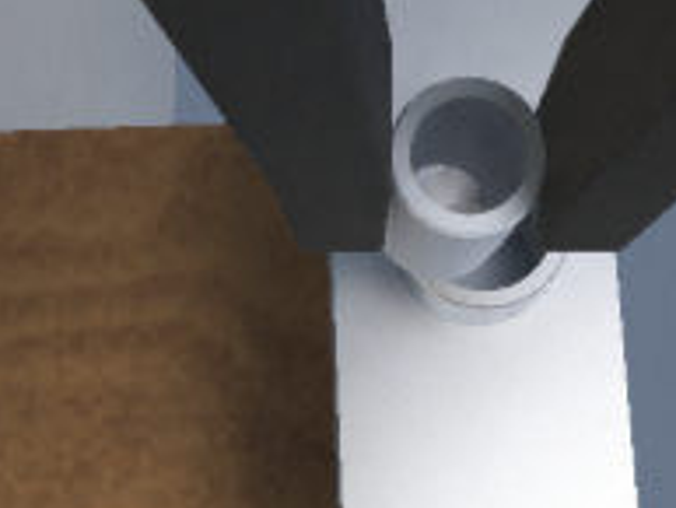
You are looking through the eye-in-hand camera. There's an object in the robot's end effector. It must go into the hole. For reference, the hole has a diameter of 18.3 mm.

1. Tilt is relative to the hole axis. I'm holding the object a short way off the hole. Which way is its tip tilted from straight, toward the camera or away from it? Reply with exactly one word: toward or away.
away

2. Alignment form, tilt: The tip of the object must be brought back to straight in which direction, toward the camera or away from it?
The tip must be brought back 8° toward the camera.

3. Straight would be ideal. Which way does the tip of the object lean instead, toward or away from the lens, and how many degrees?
Away from the lens, 8°

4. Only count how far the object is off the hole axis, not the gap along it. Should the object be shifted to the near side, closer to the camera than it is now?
No

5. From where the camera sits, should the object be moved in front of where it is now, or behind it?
behind

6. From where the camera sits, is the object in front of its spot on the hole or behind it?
in front

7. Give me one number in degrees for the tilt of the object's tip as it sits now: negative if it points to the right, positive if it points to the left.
+4°

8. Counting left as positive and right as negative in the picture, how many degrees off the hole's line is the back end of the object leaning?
-4°

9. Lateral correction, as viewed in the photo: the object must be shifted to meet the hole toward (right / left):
Right

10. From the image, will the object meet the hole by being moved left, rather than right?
No
